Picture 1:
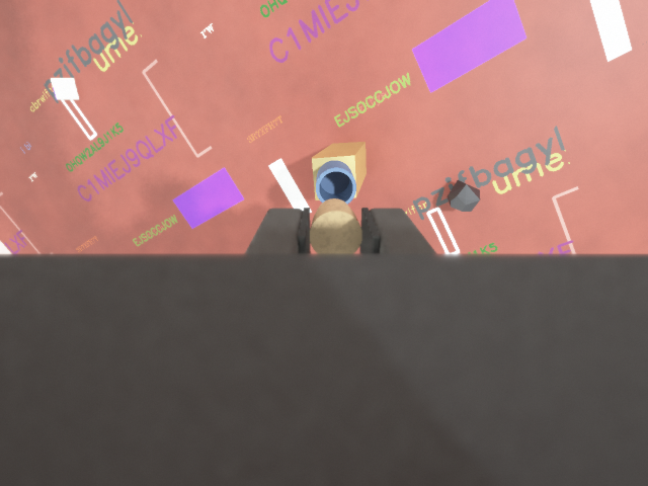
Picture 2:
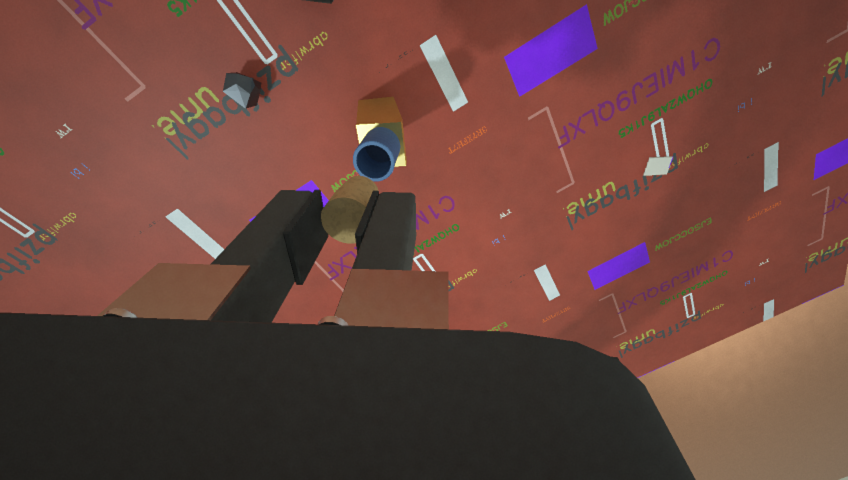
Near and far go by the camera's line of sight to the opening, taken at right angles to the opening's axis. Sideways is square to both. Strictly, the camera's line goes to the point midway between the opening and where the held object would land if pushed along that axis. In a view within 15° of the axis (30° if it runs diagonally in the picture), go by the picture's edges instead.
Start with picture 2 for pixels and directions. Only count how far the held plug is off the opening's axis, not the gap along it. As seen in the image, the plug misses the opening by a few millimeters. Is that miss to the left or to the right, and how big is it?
To the right, 0.9 mm
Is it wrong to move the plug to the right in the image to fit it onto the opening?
Yes
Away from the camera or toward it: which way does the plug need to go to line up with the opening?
away
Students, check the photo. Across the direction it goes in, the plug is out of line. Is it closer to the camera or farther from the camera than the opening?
Closer
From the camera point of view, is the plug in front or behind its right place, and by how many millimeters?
In front, 3.0 mm
